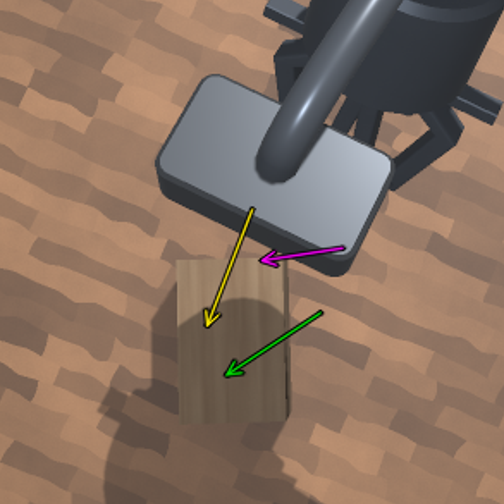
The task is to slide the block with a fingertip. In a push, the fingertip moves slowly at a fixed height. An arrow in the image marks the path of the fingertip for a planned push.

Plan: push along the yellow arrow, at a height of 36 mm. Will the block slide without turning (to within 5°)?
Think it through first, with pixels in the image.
The push goes from (252, 208) to (207, 325).
In the image, it goes mostly down.
The center of mass is at (235, 337).
The push's line passes left of the center of mass.
Pushing down, left of the center of mass, turns it counterclockwise.
Answer: No.
